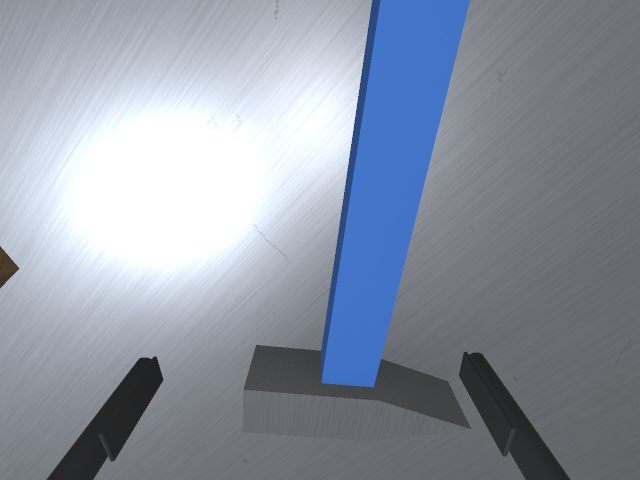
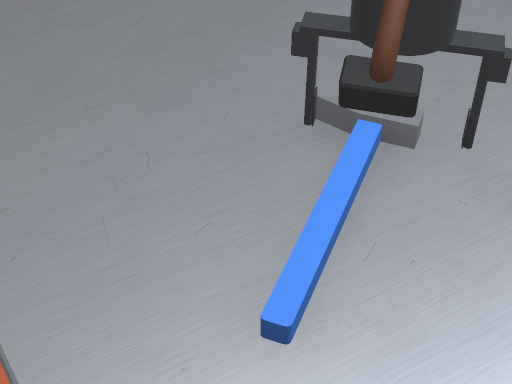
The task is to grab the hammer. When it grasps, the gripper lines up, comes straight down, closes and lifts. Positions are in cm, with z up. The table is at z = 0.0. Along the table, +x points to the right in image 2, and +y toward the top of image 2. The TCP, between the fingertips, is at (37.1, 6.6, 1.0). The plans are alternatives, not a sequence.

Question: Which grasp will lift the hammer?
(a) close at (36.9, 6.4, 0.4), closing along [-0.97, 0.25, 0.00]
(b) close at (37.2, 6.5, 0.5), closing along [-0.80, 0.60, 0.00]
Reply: (a)

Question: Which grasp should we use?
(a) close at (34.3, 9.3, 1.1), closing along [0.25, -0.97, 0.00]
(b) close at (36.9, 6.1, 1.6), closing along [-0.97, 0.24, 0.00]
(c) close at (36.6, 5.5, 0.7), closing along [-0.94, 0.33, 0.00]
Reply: (c)

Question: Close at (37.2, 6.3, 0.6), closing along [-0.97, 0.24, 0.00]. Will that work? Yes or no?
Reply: Yes
